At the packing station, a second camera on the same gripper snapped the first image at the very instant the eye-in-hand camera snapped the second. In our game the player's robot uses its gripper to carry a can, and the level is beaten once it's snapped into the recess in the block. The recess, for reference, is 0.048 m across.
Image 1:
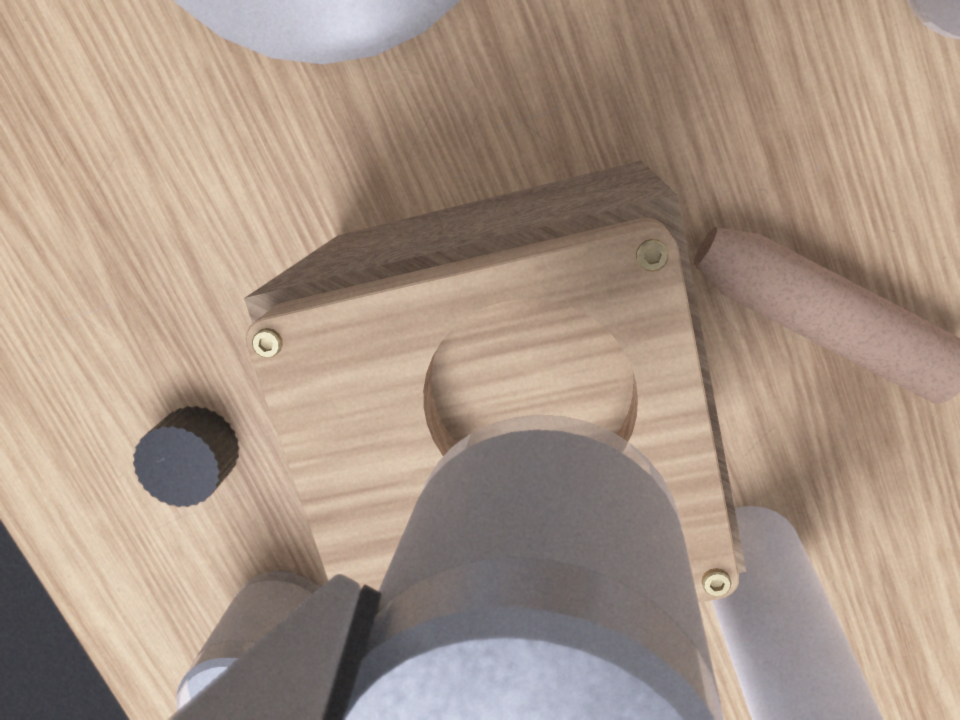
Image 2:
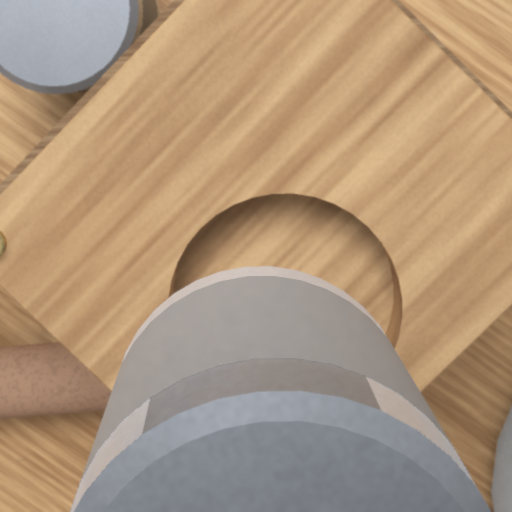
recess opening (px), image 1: x=529, y=403
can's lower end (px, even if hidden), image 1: x=546, y=533
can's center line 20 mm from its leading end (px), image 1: x=539, y=602
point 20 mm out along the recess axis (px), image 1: x=525, y=439
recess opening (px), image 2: x=284, y=309
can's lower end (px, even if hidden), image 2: x=259, y=405
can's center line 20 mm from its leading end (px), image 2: x=265, y=461
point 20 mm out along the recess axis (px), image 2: x=287, y=337
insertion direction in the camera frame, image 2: [0.04, -0.10, 0.99]
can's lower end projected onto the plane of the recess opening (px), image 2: x=259, y=312
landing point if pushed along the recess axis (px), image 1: x=550, y=412
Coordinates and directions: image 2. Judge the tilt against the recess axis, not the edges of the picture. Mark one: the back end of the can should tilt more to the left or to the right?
left
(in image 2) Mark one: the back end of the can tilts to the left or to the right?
right
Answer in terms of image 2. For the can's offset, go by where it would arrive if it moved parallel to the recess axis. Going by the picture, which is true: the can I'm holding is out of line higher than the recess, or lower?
lower
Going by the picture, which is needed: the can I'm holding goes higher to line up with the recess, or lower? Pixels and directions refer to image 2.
higher
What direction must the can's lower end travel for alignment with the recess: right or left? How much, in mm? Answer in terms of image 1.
left, 4.8 mm
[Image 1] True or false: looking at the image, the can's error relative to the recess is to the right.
True
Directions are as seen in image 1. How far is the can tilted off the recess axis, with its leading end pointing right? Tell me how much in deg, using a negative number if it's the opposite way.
2
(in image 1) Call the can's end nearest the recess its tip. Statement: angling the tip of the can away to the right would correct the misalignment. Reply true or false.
false
